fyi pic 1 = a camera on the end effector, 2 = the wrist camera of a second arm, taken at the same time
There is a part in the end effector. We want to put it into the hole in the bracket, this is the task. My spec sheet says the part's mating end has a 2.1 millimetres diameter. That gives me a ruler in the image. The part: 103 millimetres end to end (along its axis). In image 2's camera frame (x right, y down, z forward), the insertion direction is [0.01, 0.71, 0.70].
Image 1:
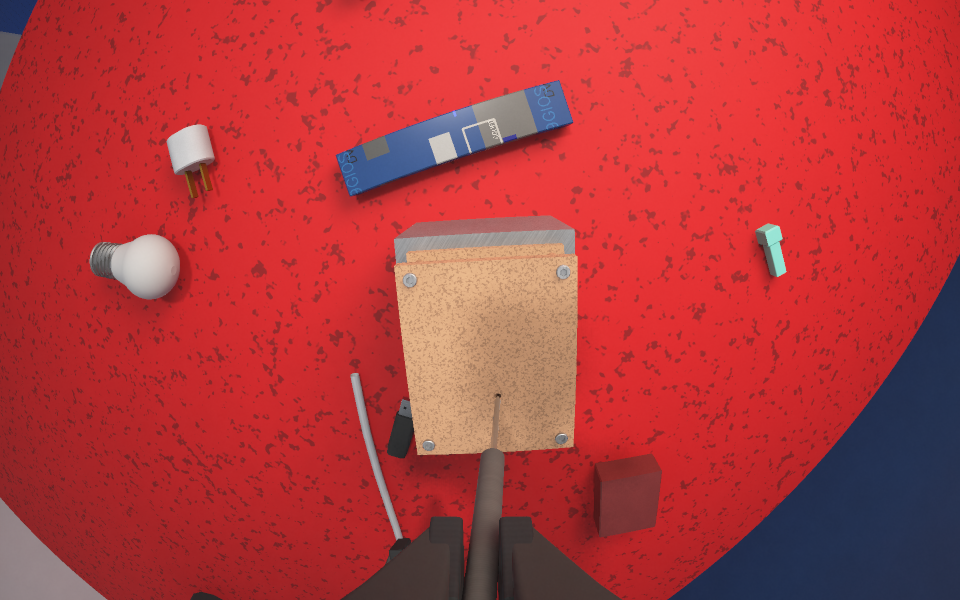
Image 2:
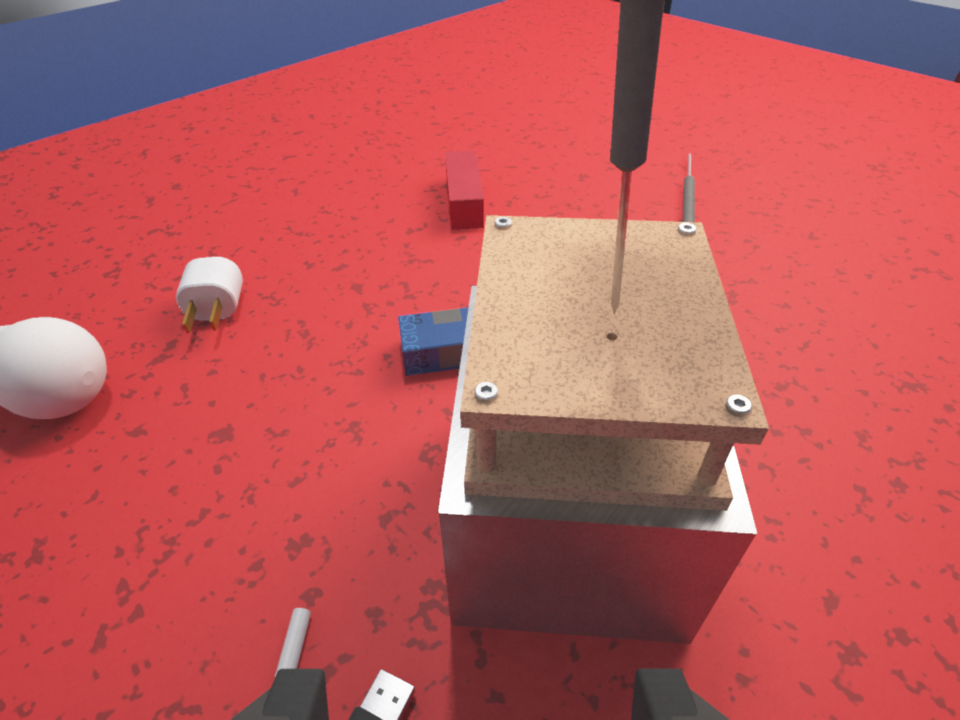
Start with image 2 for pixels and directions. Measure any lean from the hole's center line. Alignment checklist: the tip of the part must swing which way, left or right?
left
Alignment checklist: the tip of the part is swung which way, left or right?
right
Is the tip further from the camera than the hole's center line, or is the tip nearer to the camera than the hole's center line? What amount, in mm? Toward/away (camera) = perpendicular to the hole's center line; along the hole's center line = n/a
further, 2.8 mm
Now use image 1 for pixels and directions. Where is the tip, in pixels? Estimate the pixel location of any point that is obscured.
[498, 396]
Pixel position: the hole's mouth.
[497, 396]
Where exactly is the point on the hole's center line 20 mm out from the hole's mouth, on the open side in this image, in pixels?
[499, 422]
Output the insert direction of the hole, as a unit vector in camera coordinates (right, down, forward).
[0.00, -0.29, 0.96]
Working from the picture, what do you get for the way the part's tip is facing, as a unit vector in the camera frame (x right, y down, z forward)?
[0.07, -0.29, 0.95]
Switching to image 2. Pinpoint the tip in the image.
[614, 313]
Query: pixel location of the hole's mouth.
[611, 336]
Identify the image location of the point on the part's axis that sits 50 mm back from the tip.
[632, 112]
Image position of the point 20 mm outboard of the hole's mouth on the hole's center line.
[624, 271]
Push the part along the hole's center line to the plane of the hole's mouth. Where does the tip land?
[611, 329]
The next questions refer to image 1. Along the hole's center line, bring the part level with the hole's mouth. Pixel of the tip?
[497, 390]
